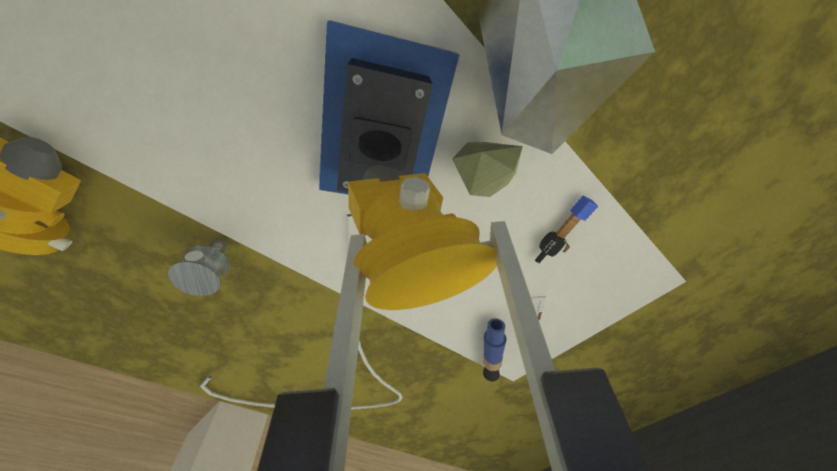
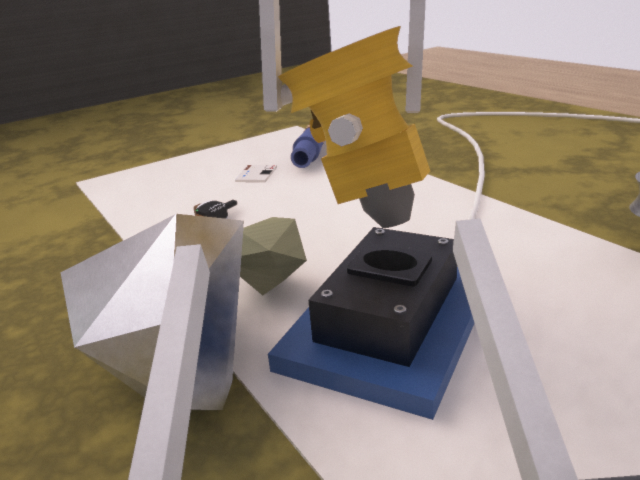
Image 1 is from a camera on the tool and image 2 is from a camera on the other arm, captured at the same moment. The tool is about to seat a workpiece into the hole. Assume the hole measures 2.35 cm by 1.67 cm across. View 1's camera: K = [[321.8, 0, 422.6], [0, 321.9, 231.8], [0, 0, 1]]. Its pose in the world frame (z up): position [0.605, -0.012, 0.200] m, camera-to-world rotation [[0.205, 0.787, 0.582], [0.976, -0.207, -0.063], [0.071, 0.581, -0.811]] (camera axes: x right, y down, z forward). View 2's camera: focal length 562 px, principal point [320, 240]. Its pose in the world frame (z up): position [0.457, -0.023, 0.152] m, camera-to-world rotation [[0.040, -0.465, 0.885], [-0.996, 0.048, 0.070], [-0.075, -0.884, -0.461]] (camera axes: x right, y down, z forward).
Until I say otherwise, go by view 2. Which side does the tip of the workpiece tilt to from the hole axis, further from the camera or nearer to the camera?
nearer
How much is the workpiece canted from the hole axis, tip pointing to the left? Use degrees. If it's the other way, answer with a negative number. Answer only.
-18
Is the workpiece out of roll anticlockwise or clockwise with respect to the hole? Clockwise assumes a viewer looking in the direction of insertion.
anticlockwise
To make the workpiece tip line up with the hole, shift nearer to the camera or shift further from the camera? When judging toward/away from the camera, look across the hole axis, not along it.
nearer
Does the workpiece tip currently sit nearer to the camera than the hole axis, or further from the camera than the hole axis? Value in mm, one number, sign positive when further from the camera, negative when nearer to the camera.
9
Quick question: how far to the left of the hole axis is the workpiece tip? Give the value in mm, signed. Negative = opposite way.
-3
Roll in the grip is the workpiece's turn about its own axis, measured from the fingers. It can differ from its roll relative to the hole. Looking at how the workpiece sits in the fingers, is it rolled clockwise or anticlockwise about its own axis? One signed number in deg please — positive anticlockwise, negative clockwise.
-14
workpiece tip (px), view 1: [377, 172]
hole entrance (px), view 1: [379, 146]
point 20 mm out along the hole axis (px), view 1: [378, 161]
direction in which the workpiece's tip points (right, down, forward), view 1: [-0.39, -0.65, 0.65]
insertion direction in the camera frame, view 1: [-0.07, -0.58, 0.81]
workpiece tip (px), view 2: [395, 223]
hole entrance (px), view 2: [389, 260]
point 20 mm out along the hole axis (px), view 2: [388, 217]
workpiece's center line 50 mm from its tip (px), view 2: [356, 110]
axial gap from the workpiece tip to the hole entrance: 13 mm
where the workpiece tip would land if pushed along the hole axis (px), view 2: [396, 249]
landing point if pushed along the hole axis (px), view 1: [378, 162]
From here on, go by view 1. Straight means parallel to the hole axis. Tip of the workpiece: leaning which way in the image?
Left
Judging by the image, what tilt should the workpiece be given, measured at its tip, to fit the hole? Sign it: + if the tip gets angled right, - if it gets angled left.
20°
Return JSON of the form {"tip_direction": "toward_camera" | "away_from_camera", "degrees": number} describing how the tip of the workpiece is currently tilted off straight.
{"tip_direction": "toward_camera", "degrees": 5}
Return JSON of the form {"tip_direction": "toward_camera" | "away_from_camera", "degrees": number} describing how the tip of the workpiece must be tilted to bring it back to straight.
{"tip_direction": "away_from_camera", "degrees": 5}
